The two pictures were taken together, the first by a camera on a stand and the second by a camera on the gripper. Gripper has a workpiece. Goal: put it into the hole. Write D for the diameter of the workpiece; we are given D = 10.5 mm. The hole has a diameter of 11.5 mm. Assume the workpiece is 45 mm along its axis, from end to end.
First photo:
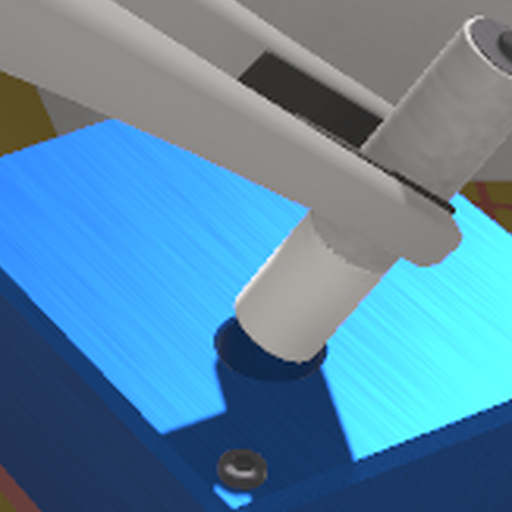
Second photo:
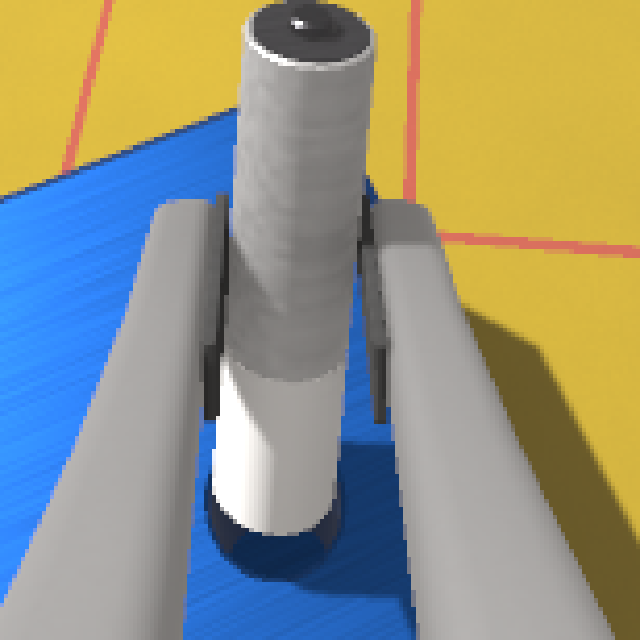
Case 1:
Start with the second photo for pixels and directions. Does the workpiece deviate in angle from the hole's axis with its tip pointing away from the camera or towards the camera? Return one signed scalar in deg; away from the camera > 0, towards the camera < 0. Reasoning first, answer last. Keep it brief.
If it were straight, the workpiece would be seen about 17° from end-on
It's seen about 45° from end-on
Its rear end leans 45 - 17 = 28° away from the camera, so its tip points towards the camera
=> -28

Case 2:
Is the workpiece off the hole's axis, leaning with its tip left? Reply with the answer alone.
Yes
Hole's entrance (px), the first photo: (270, 345)
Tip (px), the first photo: (273, 328)
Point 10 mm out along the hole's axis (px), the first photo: (276, 276)
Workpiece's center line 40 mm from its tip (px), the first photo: (487, 77)
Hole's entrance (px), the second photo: (275, 500)
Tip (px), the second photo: (273, 487)
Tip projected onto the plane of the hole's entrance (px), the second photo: (273, 496)
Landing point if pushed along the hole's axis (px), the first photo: (272, 344)
